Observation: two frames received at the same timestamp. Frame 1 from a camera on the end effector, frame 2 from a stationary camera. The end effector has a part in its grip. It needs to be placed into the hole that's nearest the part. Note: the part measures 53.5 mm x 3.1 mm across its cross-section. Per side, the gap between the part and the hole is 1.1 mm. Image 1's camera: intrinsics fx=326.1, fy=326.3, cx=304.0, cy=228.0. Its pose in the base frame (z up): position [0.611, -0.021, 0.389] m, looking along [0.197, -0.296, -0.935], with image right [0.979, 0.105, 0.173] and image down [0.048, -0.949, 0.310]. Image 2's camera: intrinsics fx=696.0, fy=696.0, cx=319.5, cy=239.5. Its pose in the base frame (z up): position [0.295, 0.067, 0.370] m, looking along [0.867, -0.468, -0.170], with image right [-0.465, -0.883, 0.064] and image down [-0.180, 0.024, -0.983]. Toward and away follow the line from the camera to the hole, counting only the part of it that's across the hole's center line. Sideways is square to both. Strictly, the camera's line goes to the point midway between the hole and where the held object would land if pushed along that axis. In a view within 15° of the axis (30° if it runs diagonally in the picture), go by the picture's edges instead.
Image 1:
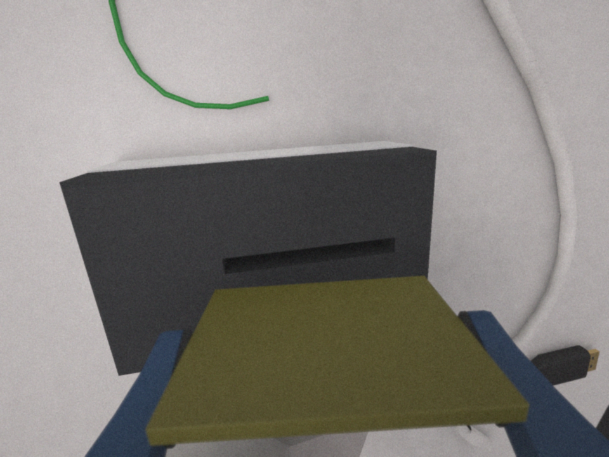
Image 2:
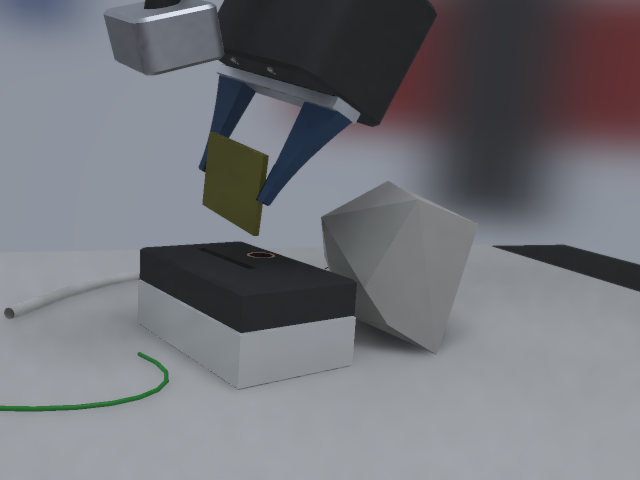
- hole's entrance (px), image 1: [312, 255]
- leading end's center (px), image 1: [319, 287]
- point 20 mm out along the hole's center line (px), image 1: [327, 285]
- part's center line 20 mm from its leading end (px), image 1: [325, 336]
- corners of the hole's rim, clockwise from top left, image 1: [222, 258], [395, 237], [394, 252], [224, 274]
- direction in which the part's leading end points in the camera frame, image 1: [-0.02, -0.31, 0.95]
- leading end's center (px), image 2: [229, 219]
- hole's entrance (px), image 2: [225, 258]
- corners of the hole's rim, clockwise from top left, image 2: [196, 248], [204, 248], [257, 268], [248, 269]
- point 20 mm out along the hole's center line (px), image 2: [226, 220]
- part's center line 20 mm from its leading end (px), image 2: [233, 182]
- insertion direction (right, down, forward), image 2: [-0.06, 0.98, 0.17]
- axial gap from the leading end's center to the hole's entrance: 20.8 mm
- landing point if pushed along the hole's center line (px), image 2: [227, 258]
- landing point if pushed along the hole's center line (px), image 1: [305, 256]
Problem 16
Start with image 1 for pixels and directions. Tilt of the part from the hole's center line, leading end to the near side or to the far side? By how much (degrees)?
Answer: 4° to the far side
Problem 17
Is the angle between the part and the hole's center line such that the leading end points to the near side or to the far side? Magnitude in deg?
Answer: 4° to the far side
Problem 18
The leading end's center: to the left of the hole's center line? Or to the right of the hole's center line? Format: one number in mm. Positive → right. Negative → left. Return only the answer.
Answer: -2.1
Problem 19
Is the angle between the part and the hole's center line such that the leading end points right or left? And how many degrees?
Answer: 8° right
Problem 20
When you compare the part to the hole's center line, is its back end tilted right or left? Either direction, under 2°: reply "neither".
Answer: left
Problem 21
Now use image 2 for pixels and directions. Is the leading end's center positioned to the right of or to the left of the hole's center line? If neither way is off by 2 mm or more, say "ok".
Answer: ok
